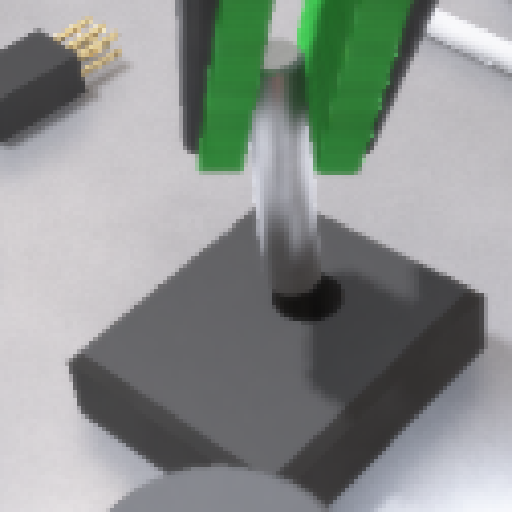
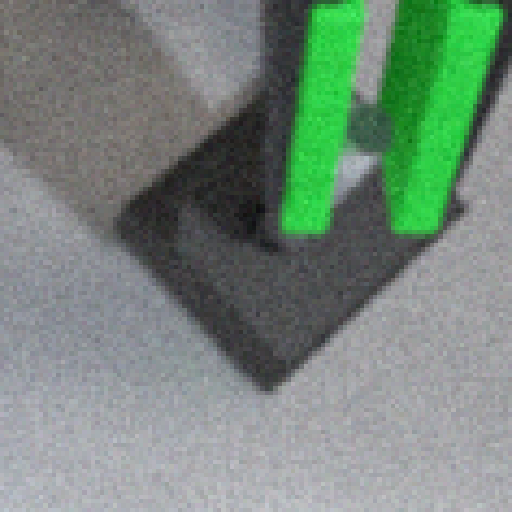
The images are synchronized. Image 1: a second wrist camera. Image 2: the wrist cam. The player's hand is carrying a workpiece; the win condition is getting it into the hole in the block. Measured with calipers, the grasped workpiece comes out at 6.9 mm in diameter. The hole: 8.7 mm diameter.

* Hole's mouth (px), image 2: x=272, y=223
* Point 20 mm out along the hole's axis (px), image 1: x=296, y=171
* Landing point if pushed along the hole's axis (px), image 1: x=294, y=292
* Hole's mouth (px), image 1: x=307, y=296
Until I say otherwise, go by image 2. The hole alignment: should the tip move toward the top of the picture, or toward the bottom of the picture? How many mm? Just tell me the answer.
0.9 mm up
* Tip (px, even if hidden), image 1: x=292, y=277
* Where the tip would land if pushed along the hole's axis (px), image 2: x=283, y=230
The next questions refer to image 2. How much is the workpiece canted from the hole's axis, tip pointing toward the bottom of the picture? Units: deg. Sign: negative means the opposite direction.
0.0
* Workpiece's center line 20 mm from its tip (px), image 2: x=332, y=170
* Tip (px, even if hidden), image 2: x=288, y=224
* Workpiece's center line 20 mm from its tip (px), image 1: x=280, y=149
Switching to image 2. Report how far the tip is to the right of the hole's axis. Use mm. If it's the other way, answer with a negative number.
1.5
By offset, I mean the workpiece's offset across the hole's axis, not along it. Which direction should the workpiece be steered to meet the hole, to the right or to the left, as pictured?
It should be steered to the left.
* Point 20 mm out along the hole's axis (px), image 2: x=313, y=170
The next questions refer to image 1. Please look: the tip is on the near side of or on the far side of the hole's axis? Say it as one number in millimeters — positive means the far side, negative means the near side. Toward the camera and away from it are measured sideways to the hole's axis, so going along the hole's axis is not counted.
0.8
